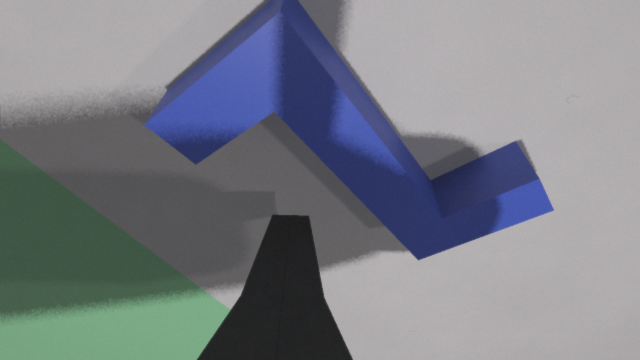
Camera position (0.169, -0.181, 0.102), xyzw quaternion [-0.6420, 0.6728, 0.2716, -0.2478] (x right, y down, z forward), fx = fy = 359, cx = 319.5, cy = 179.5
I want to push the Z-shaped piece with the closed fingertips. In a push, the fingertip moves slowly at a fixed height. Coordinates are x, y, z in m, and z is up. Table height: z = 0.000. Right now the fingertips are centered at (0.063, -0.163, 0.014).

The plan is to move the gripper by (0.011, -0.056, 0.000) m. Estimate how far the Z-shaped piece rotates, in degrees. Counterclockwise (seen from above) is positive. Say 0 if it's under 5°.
25

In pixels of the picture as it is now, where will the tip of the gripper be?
(446, 201)

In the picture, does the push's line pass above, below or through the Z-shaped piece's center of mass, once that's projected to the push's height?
Below it

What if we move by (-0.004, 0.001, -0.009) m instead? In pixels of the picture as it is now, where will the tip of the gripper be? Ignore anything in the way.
(290, 215)

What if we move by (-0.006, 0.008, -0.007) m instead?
(275, 220)

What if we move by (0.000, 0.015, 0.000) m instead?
(252, 227)

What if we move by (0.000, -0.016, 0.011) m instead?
(333, 248)

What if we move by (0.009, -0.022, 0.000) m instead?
(349, 207)
